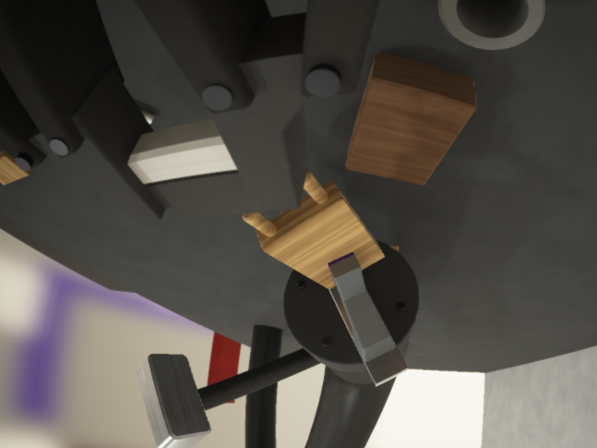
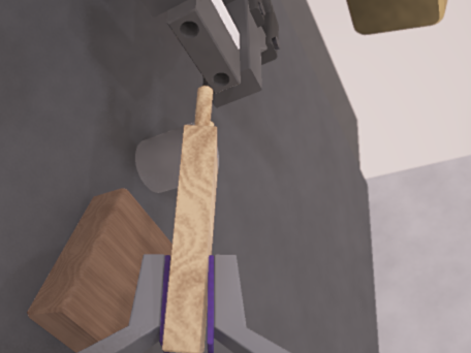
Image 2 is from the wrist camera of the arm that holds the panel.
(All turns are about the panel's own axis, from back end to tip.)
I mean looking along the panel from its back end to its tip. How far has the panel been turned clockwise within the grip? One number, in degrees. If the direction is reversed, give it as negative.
0
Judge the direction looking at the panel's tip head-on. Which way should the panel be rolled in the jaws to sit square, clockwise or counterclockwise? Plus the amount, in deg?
0°
